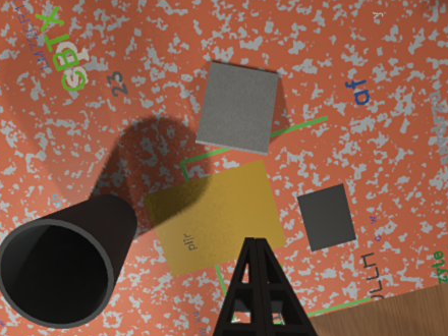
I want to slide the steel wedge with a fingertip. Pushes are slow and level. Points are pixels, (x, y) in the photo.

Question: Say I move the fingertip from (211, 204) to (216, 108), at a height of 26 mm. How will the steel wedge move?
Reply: It slides, and turns clockwise by about 30° (seen from above).
